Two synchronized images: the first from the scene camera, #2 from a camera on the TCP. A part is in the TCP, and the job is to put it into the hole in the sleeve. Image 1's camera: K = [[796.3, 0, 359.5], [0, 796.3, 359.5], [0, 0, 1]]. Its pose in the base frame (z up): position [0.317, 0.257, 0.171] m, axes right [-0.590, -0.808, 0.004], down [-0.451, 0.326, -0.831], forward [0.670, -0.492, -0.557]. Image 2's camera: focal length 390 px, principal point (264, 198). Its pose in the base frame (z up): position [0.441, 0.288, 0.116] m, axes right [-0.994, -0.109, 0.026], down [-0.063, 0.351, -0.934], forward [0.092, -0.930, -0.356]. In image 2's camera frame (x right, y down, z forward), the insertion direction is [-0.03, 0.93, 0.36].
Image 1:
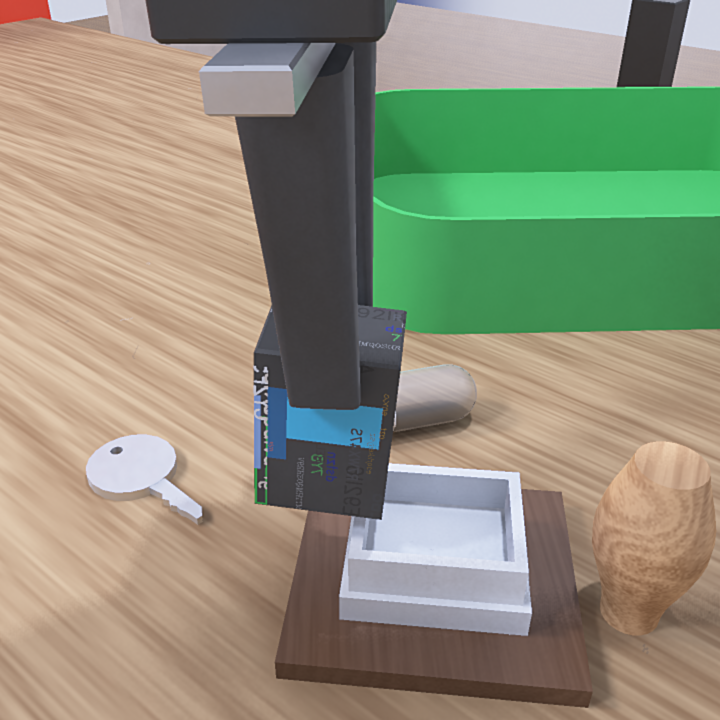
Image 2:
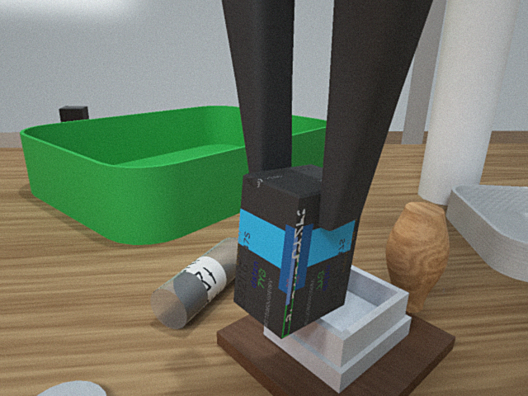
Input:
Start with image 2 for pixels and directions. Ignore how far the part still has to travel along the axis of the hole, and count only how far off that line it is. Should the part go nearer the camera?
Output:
No

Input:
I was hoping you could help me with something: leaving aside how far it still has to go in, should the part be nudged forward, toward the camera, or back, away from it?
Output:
back

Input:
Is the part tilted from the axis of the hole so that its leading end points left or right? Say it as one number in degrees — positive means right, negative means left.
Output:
-3

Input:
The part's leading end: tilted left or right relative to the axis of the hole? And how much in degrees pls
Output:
left, 3°

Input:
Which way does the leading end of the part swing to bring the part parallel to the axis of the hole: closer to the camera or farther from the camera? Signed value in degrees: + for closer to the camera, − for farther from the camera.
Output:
-3

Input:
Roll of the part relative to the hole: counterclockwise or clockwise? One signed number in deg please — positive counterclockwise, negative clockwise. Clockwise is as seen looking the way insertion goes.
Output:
0
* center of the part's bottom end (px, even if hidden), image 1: (324, 480)
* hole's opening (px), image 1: (439, 512)
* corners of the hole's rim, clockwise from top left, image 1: (372, 469), (508, 479), (515, 562), (361, 549)
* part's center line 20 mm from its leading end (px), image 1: (328, 419)
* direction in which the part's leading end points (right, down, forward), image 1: [-0.07, 0.81, 0.58]
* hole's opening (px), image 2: (341, 293)
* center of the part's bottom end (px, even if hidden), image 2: (289, 305)
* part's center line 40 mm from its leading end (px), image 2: (303, 194)
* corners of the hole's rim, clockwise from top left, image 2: (282, 293), (340, 263), (398, 292), (342, 332)
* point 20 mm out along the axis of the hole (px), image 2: (346, 248)
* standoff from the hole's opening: 0.0078 m
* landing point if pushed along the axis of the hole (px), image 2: (288, 323)
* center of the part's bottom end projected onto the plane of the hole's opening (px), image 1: (325, 502)
